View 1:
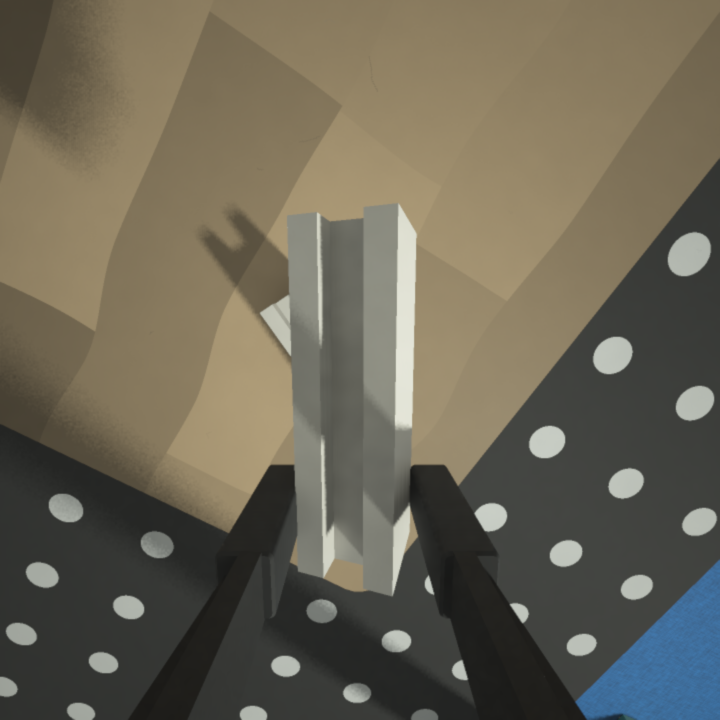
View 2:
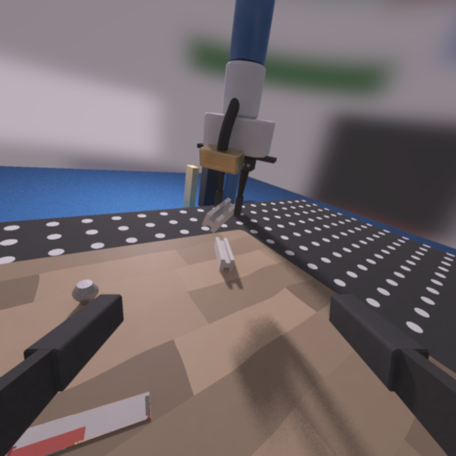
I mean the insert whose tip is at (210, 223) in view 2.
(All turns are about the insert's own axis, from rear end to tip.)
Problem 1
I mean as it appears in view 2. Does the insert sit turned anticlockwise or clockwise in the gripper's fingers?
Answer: clockwise
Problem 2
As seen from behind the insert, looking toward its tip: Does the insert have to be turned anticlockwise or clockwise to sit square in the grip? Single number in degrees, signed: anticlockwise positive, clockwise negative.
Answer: -18
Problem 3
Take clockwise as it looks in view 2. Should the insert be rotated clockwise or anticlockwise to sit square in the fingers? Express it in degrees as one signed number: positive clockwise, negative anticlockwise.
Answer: -18
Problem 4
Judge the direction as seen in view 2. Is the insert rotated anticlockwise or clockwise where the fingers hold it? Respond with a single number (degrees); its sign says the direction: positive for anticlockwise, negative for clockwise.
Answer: -18
